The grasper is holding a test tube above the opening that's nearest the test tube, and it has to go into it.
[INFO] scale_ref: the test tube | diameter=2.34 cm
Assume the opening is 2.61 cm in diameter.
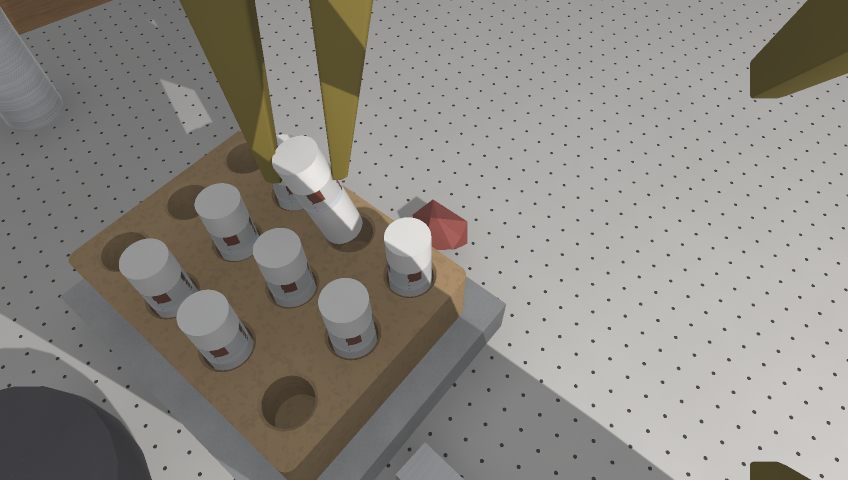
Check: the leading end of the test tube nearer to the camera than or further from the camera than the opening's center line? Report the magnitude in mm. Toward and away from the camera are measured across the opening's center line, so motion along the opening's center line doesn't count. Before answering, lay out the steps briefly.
Tip at (343, 226), opening at (350, 230)
Gap along the axis ≈ 2.5 mm
Pushed straight in, it lands at (344, 229)
Its miss has a component of 2.9 px further from the camera
Scale that way ≈ 1.41 px/mm
Offset = 2.9 / 1.41 = 2.1 mm
Answer: 2.1 mm further

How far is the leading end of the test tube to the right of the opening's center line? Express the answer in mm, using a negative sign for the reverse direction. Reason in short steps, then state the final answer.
Tip at (343, 226), opening at (350, 230)
Gap along the axis ≈ 2.5 mm
Pushed straight in, it lands at (344, 229)
Its miss has a component of 5.6 px to the left
Scale that way ≈ 1.74 px/mm
Offset = 5.6 / 1.74 = 3.2 mm
Answer: -3.2
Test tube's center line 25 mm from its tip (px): (327, 203)
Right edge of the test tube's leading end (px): (360, 220)
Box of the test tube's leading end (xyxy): [326, 211, 360, 242]
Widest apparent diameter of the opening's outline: 46 px
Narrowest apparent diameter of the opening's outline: 37 px
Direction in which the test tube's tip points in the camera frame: [0.22, 0.49, 0.84]
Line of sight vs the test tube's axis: 37 degrees
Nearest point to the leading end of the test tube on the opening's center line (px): (349, 228)
